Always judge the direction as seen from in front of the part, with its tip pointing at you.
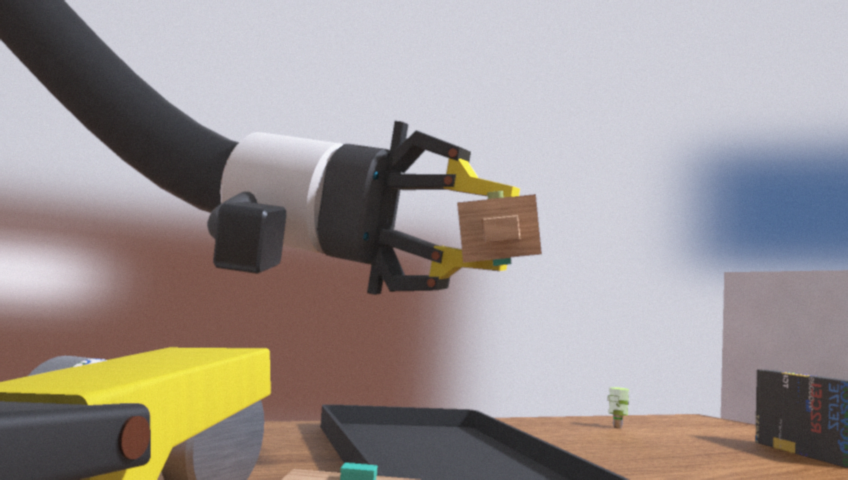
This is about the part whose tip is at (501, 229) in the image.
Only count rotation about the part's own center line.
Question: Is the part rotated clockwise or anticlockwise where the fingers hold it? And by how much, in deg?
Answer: Anticlockwise, 15.3°
